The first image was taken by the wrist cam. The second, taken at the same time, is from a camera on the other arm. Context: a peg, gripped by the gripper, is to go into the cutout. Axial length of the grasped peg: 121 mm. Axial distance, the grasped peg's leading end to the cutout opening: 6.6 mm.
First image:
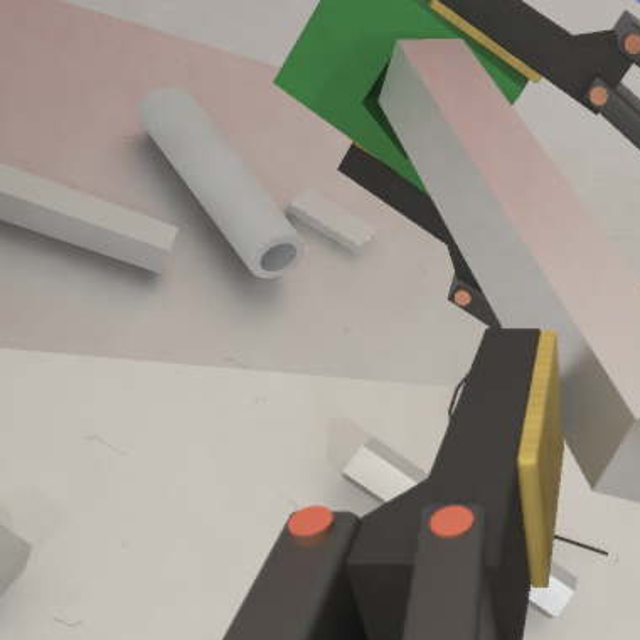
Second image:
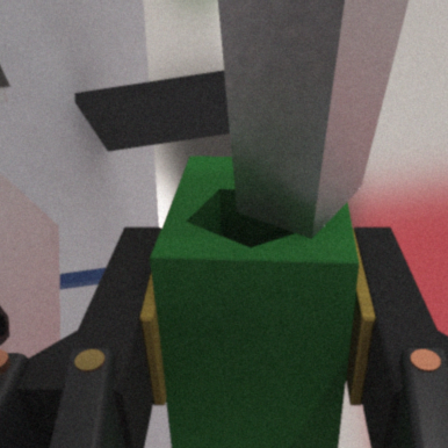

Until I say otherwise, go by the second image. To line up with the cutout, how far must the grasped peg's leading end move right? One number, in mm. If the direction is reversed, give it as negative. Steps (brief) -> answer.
Tip at [294, 182], cutout at [254, 213]
Gap along the axis ≈ 6.6 mm
Pushed straight in, it lands at [293, 213]
Its miss has a component of 38.8 px right
Scale that way ≈ 5.07 px/mm
Offset = 38.8 / 5.07 = 7.7 mm
Final answer: -7.7
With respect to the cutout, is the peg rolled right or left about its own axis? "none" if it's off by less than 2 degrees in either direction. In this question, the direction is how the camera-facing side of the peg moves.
Right
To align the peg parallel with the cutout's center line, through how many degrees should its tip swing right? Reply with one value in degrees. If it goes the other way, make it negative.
0
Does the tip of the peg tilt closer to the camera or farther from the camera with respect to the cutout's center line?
Farther
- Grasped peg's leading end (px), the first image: [429, 82]
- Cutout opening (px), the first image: [419, 105]
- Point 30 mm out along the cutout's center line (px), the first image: [391, 129]
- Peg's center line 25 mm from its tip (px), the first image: [464, 136]
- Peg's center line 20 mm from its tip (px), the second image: [299, 110]
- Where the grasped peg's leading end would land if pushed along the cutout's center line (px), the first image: [434, 78]
